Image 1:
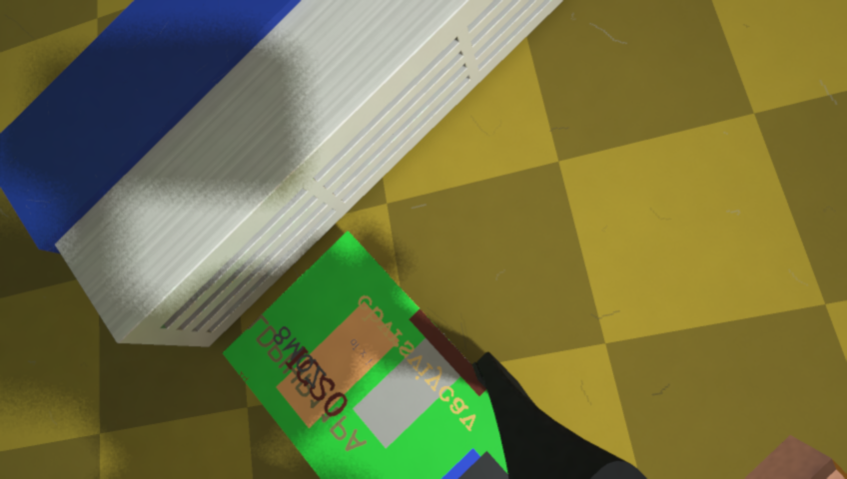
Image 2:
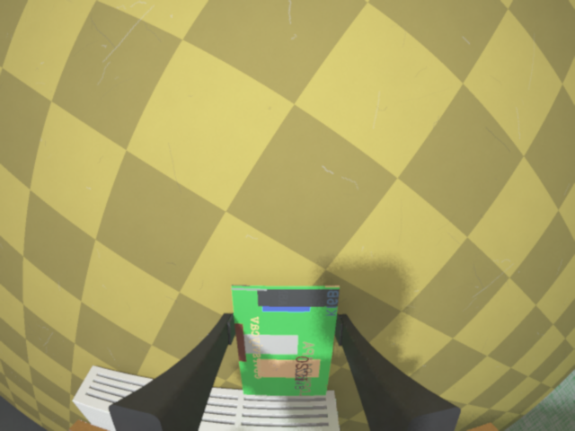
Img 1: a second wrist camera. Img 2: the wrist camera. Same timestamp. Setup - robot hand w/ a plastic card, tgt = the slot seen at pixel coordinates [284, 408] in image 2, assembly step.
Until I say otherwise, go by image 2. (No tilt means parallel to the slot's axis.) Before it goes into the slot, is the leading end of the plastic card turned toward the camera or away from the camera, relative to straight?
toward

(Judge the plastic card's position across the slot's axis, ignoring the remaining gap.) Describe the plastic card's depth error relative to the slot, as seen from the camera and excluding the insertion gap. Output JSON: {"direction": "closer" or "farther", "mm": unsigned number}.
{"direction": "farther", "mm": 4.1}

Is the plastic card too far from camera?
Yes
